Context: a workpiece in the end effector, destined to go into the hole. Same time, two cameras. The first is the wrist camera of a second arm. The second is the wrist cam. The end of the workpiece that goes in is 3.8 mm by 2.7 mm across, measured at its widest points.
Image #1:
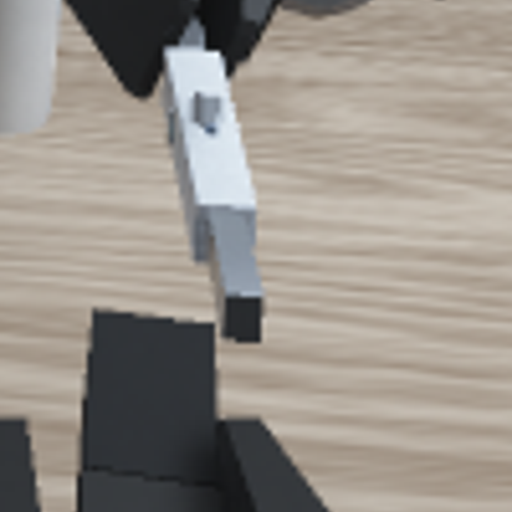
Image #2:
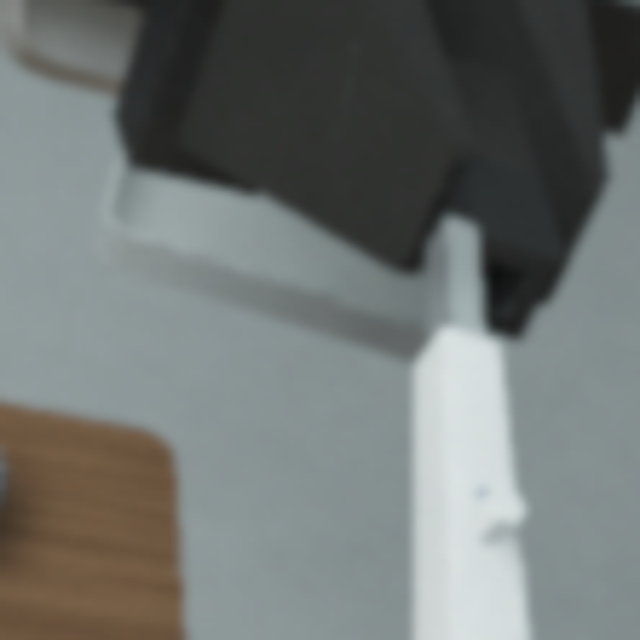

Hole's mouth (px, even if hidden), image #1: (146, 362)
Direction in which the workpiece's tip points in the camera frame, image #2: [0.06, -0.71, 0.70]
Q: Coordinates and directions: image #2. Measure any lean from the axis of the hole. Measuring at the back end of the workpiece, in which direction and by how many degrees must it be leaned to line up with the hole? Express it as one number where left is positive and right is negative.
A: -7°
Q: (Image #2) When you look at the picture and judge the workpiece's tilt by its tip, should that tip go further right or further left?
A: The tip should go further left.
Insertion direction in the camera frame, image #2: [0.01, -0.54, 0.84]
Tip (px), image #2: (451, 234)
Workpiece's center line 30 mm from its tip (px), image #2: (465, 527)
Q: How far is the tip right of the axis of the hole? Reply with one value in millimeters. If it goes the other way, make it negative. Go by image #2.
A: -2.9
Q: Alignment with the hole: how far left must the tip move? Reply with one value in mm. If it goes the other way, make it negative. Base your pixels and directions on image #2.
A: -2.9
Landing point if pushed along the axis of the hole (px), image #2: (449, 228)
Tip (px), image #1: (243, 319)
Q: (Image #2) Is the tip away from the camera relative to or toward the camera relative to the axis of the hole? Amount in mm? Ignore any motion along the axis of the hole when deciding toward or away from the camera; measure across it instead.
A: Toward, 7.1 mm
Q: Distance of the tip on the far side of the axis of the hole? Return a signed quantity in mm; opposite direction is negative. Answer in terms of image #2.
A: -7.1
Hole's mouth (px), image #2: (499, 288)
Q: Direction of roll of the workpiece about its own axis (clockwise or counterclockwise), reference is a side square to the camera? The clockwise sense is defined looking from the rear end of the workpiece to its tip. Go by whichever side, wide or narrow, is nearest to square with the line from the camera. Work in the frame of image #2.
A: Clockwise
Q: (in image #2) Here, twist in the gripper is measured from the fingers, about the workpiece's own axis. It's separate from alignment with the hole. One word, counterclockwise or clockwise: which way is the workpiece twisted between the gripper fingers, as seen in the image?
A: clockwise
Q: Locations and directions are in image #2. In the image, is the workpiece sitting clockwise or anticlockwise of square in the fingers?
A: clockwise
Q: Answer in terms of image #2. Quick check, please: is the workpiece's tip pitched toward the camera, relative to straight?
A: Yes
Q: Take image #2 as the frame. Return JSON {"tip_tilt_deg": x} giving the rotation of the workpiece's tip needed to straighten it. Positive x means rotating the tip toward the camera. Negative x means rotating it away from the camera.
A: {"tip_tilt_deg": -12}
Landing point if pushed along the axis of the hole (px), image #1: (244, 329)
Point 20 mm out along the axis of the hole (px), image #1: (147, 194)
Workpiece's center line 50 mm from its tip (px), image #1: (192, 87)
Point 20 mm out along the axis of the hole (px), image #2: (534, 430)
